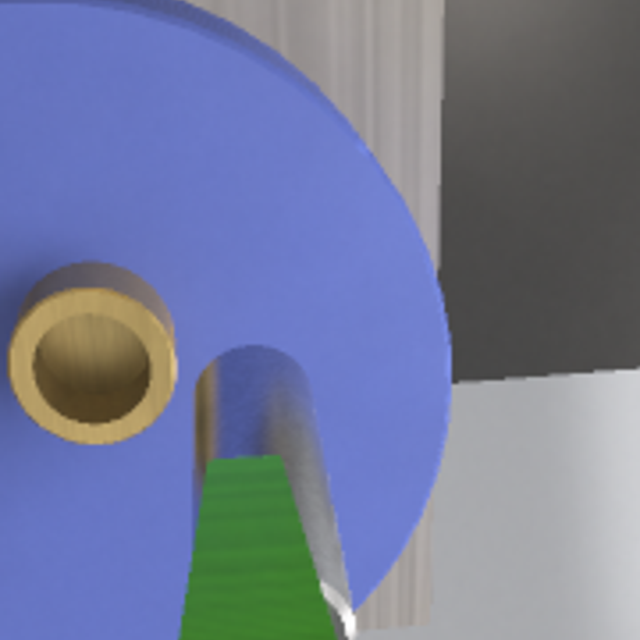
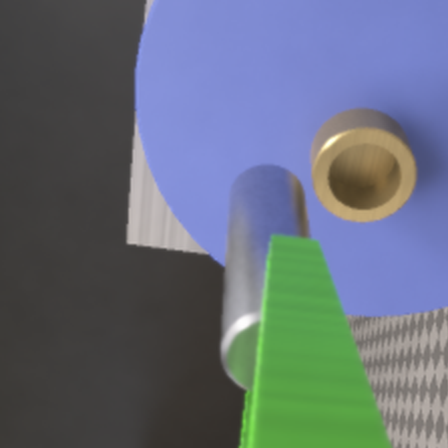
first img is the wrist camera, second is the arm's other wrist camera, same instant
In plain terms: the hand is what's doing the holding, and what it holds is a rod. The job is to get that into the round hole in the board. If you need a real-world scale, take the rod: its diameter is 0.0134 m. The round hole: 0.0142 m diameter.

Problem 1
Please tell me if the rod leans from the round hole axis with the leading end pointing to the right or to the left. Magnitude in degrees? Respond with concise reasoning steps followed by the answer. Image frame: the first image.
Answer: Leading end at (252, 398)
10 mm back along its center line: (256, 439)
If it were straight, that would be at (259, 435)
The difference has a component of 3.1 px to the left
At about 9.47 px/mm, that's 3.1 / 9.47 = 0.3 mm
Its rear end leans asin(0.3 / 10) = 2° that way, so its leading end points to the right
=> Right, 2°
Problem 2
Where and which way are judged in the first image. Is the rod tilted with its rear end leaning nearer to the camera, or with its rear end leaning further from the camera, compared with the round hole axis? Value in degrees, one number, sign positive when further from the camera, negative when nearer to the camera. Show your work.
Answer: Leading end at (252, 398)
10 mm back along its center line: (256, 439)
If it were straight, that would be at (259, 435)
The difference has a component of 4.0 px further from the camera
At about 8.68 px/mm, that's 4.0 / 8.68 = 0.5 mm
Its rear end leans asin(0.5 / 10) = 3° that way, so its leading end points nearer to the camera
=> 3
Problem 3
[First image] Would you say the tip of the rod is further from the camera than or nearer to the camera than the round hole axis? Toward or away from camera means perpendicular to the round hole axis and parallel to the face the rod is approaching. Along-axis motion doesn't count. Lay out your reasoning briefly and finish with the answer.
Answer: The first image: leading end at (252, 398), round hole at (92, 370)
The second image: leading end at (266, 197), round hole at (364, 177)
Let g be the gap along the axis, d the offset away from the first image's camera, and s the offset to the right in the first image
s ≈ 18.5 mm
In the first image it looks 0.6 mm out along the axis: 0.37 g + 0.92 d - 0.16 s = 0.6
In the second image it looks 0.2 mm out along the axis: 0.45 g - 0.81 d - 0.39 s = 0.2
Solving: g = 13.6 mm, d = -1.6 mm
=> Nearer
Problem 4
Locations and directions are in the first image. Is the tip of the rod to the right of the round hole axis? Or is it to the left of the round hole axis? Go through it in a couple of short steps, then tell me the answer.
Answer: Leading end at (252, 398), round hole at (92, 370)
Gap along the axis ≈ 13.5 mm
Pushed straight in, it lands at (244, 354)
Its miss has a component of 153.2 px to the right
Scale that way ≈ 8.26 px/mm
Offset = 153.2 / 8.26 = 18.5 mm
=> Right
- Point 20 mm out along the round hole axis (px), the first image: (84, 439)
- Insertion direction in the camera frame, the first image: [-0.09, -0.51, 0.85]
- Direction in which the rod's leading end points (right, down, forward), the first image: [-0.06, -0.55, 0.83]
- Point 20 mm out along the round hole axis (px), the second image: (374, 229)
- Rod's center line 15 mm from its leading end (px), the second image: (268, 238)
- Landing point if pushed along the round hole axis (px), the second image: (268, 165)
